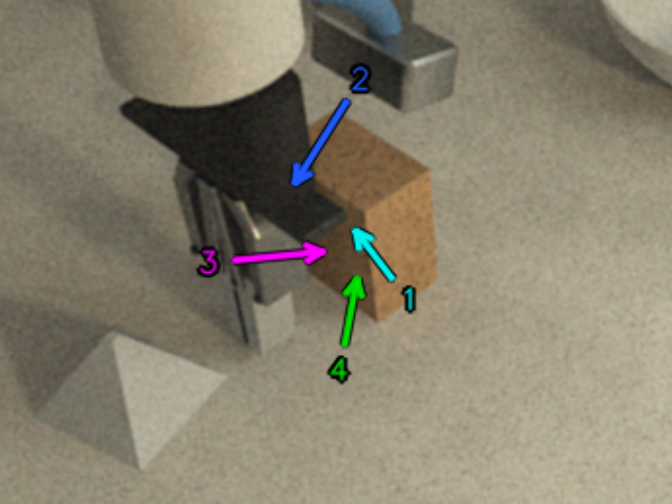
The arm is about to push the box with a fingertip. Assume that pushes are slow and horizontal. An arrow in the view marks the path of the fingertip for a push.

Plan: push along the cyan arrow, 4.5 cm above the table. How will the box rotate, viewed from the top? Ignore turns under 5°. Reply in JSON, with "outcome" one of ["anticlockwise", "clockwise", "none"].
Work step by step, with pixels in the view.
The push goes from (391, 278) to (355, 231).
In the view, it goes mostly up.
The center of mass is at (356, 216). Projected to the push's height, it's at (354, 198).
The push's line passes left of the center of mass.
Pushing up, left of the center of mass, turns it clockwise.
Answer: {"outcome": "clockwise"}
